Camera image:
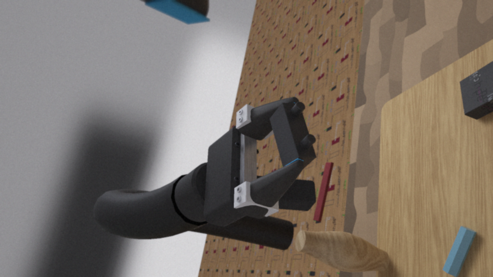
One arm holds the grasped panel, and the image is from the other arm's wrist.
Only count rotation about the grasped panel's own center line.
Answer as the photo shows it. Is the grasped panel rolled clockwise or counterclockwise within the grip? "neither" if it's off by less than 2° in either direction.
counterclockwise
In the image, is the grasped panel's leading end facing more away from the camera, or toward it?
toward
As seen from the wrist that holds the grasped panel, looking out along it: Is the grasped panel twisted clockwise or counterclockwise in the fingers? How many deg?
clockwise, 14°
